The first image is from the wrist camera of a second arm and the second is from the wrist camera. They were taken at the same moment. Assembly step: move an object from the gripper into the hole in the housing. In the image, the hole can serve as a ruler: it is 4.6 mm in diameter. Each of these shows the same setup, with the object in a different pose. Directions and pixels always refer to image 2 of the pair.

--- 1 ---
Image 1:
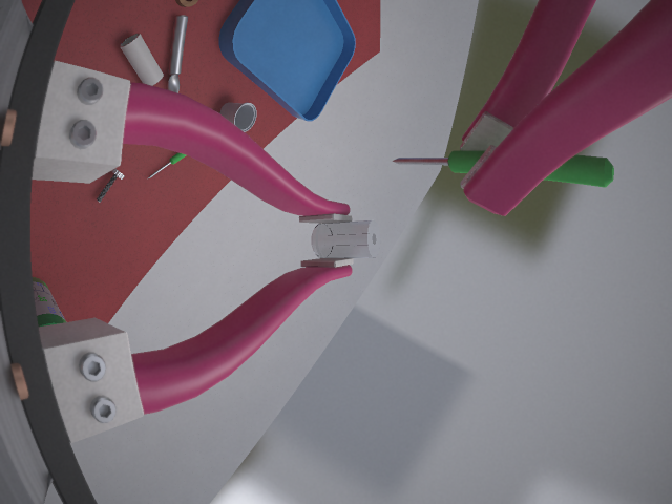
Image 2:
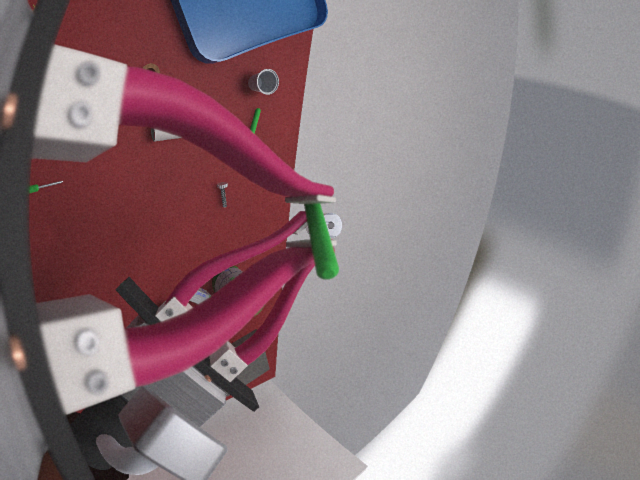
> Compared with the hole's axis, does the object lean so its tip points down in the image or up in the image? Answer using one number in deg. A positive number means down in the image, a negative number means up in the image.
-26
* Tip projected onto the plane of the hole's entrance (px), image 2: [301, 183]

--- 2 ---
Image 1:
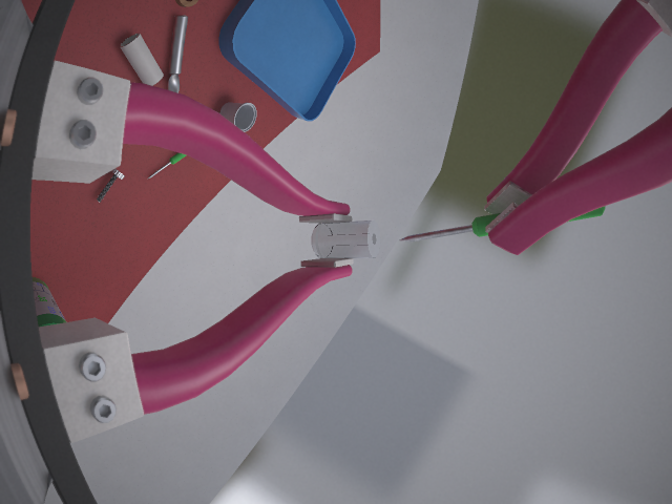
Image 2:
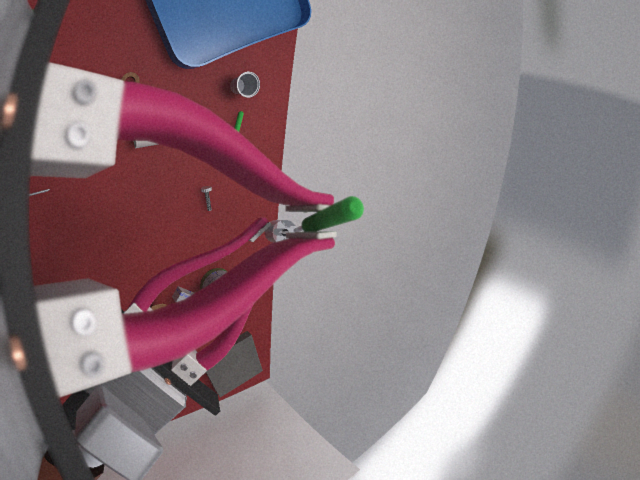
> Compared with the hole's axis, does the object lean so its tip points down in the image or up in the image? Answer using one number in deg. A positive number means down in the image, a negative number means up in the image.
+6
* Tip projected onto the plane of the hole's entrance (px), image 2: [289, 230]

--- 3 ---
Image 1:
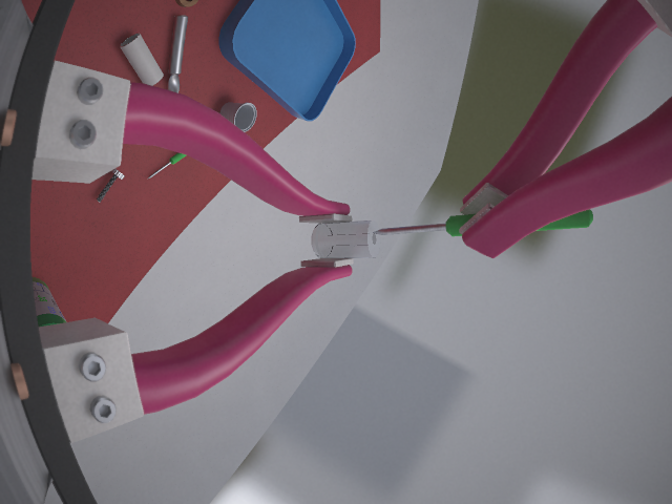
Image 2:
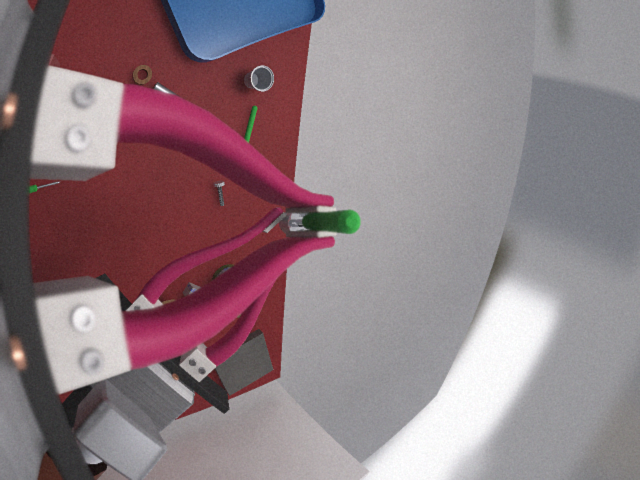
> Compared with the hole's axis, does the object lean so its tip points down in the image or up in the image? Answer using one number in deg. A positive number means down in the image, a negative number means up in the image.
0
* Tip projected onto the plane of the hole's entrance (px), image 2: [296, 221]

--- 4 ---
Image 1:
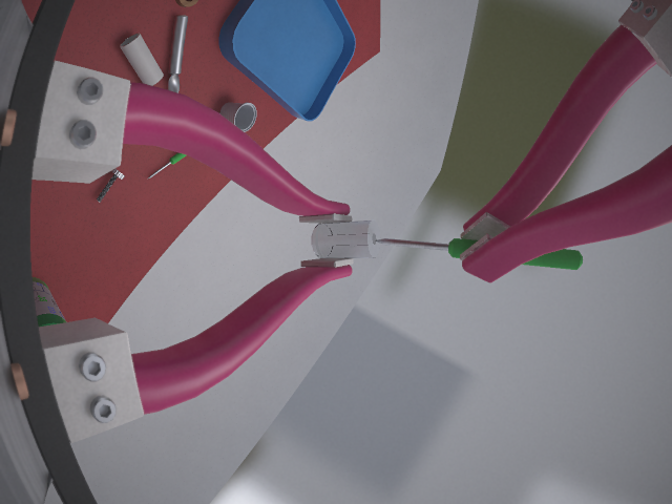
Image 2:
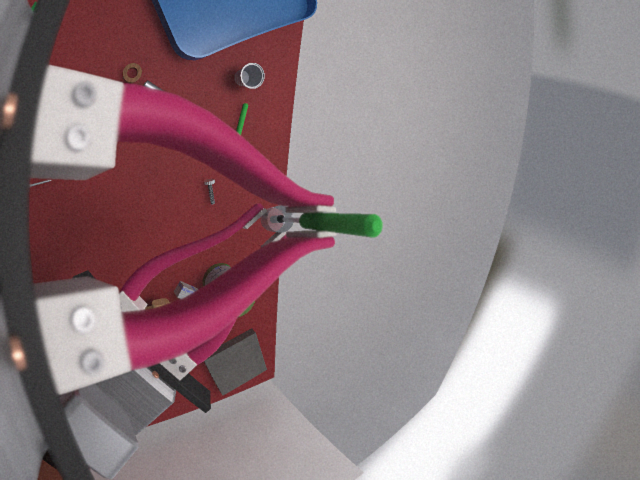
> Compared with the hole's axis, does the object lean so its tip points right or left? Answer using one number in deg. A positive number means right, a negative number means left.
-8
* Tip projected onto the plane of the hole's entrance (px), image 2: [282, 219]

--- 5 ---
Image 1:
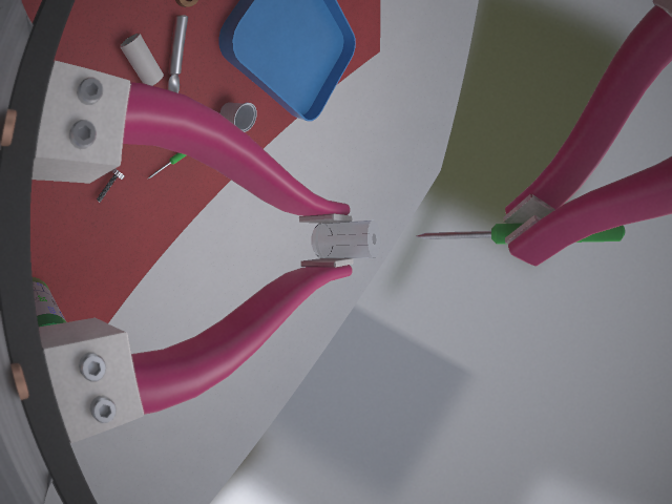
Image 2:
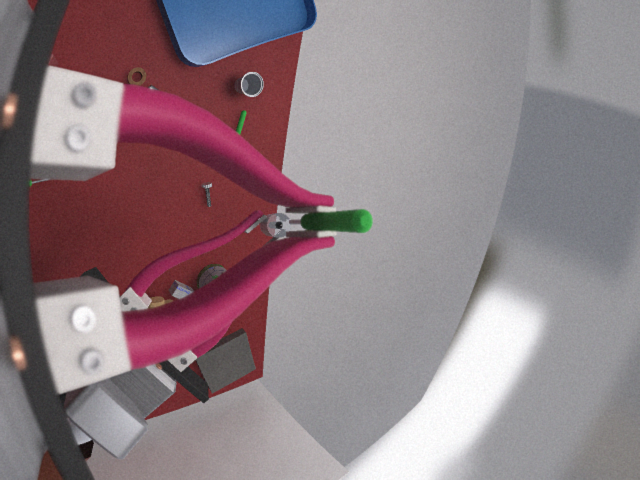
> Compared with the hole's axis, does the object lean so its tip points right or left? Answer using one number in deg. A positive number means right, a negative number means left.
0
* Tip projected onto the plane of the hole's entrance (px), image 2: [281, 222]

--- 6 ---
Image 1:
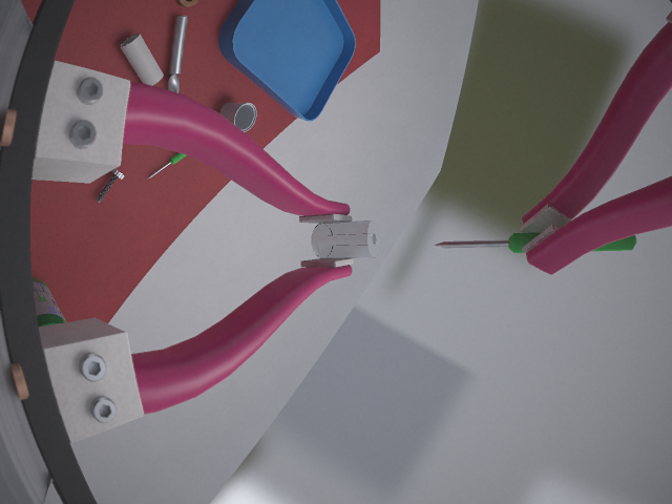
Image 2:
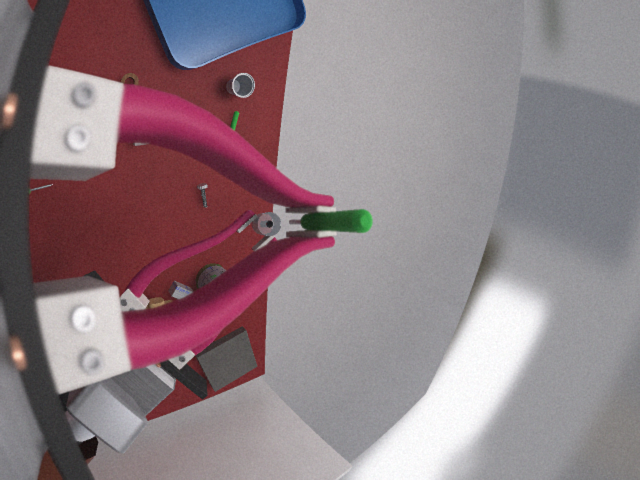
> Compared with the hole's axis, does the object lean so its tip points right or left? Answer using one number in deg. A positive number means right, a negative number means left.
0
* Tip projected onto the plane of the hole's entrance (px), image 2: [278, 222]
